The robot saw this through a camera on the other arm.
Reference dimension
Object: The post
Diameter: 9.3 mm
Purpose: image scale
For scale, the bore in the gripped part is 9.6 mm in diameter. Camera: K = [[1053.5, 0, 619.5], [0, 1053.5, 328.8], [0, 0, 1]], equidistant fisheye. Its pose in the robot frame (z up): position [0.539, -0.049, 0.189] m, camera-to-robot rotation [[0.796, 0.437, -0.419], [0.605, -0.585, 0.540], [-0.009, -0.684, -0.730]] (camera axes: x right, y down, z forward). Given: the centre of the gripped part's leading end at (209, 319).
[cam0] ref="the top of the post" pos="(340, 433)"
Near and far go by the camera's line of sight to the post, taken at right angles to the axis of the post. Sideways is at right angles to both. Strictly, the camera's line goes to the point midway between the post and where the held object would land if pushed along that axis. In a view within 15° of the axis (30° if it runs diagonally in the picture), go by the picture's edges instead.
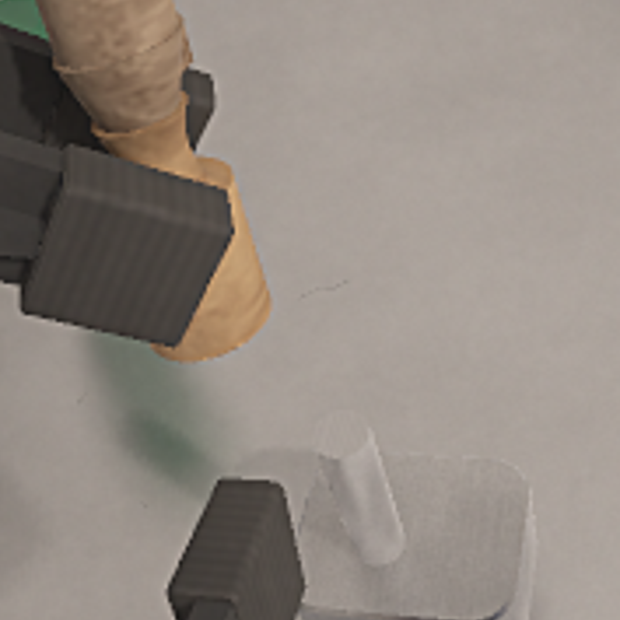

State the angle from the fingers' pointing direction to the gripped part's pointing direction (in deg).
52°
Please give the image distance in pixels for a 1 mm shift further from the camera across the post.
5.1
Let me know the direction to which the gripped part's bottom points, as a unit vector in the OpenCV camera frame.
[0.06, 0.77, 0.63]
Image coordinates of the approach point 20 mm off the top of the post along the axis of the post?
(311, 344)
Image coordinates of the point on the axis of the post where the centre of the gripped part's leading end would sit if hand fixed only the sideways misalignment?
(294, 292)
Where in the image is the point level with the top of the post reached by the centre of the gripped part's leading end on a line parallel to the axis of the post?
(267, 457)
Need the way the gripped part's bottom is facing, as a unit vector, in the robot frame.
[0.12, -0.07, -0.99]
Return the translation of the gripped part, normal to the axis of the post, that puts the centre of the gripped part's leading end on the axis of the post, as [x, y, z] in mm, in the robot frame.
[5.7, 10.4, 0.0]
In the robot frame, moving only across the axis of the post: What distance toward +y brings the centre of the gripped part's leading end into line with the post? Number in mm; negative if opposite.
10.4
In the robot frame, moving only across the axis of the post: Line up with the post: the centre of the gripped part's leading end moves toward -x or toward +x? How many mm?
+x, 5.7 mm
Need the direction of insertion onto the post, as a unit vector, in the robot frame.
[0.00, 0.00, -1.00]
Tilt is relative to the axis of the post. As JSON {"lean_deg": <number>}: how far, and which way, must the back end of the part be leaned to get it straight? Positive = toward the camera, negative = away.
{"lean_deg": 8}
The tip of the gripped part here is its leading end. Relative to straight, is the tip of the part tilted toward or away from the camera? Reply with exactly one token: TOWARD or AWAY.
TOWARD
